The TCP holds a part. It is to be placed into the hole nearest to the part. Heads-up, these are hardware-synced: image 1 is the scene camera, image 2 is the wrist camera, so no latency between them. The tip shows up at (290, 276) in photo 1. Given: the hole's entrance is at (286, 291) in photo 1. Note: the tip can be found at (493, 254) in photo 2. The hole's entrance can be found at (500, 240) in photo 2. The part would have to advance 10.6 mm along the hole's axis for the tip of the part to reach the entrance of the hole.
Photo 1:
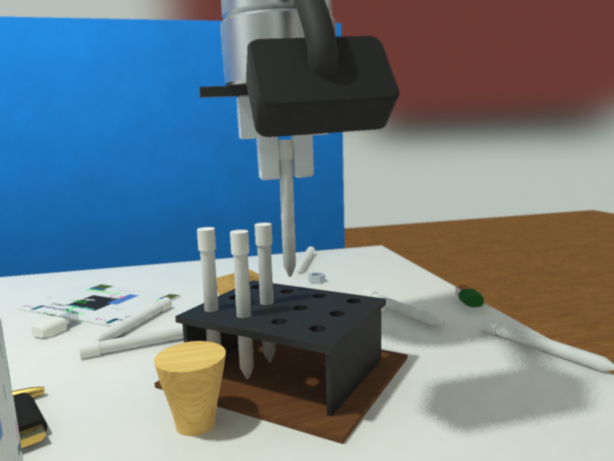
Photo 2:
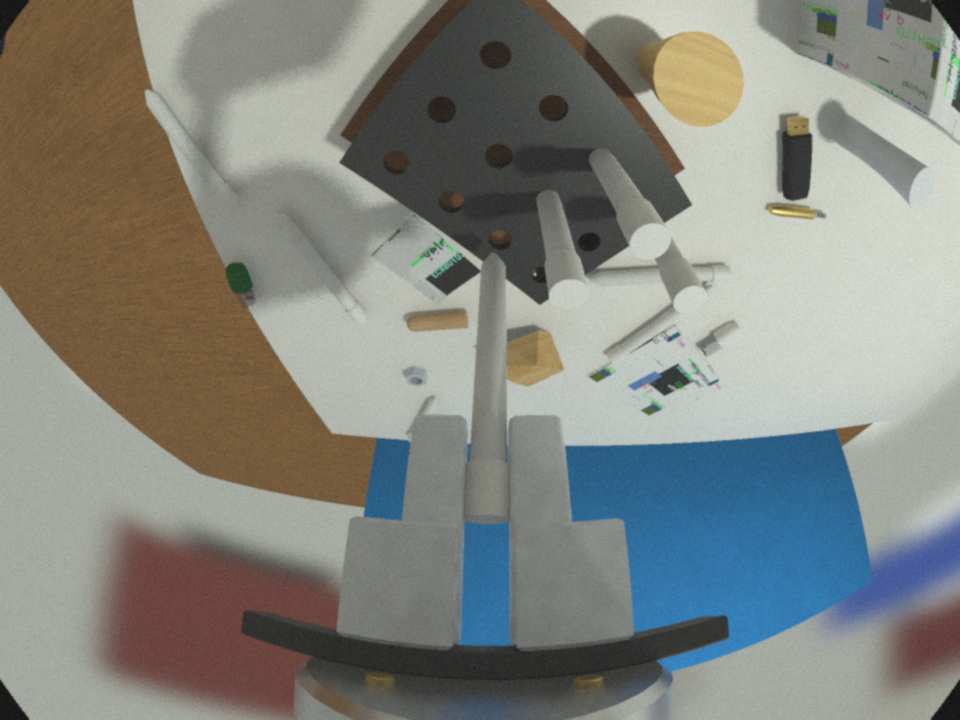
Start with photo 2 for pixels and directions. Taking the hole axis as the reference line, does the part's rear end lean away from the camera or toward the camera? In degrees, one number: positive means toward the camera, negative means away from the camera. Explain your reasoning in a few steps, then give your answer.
If it were straight, the part would be seen about 36° from end-on
It's seen about 36° from end-on
Its rear end leans 36 - 36 = 0°
So: 0
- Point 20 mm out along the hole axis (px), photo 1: (285, 263)
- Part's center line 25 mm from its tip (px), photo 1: (288, 241)
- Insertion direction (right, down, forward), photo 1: [0.03, 0.98, 0.19]
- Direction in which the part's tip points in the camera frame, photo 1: [0.03, 0.98, 0.19]
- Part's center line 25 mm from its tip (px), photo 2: (492, 300)
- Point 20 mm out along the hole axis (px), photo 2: (500, 271)
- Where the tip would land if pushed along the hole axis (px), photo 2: (493, 239)
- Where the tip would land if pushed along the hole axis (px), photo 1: (290, 291)
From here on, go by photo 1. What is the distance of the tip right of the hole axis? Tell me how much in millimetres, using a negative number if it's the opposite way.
+2.7
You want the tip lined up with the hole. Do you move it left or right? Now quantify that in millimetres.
2.7 mm left
